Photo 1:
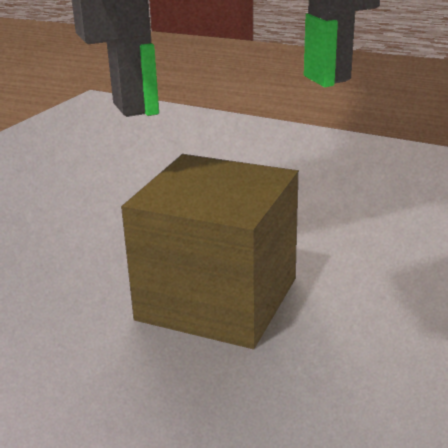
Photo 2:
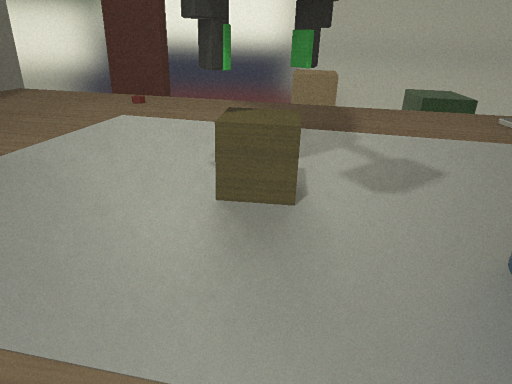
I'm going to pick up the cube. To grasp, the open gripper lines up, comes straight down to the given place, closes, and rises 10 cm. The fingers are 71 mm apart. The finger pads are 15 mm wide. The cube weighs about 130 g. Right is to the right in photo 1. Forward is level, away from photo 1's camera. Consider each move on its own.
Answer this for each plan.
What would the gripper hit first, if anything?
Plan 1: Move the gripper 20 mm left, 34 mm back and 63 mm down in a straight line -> The cube
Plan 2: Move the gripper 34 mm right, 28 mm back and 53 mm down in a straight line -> The cube
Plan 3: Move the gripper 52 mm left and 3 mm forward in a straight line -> Nothing
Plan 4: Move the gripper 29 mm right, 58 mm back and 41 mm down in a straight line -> The cube
